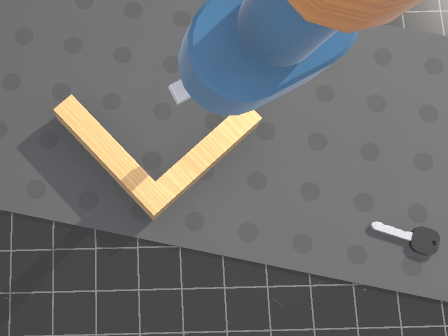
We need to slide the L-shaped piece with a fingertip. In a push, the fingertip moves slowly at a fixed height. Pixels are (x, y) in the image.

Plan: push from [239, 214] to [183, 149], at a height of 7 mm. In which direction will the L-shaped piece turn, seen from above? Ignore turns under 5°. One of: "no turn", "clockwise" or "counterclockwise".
counterclockwise
